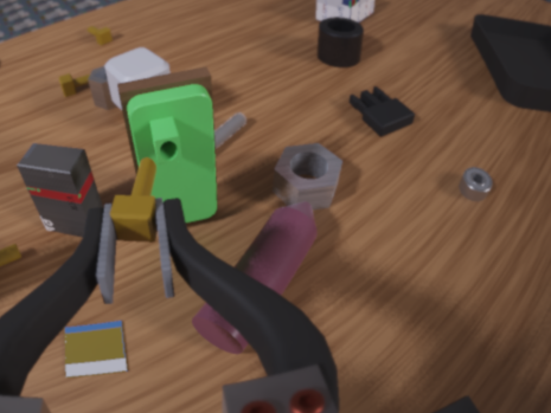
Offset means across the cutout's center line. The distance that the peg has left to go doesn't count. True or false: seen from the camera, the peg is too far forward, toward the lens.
False
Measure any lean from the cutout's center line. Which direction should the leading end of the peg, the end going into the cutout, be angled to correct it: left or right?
left
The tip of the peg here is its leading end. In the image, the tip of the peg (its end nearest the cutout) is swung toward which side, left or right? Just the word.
right
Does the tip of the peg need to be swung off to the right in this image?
No.
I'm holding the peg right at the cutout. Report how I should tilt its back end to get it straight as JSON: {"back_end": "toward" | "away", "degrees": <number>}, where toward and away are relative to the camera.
{"back_end": "away", "degrees": 6}
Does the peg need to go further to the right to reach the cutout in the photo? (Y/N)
Y
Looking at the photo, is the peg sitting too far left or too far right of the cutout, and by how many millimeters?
Too far left, 8.5 mm
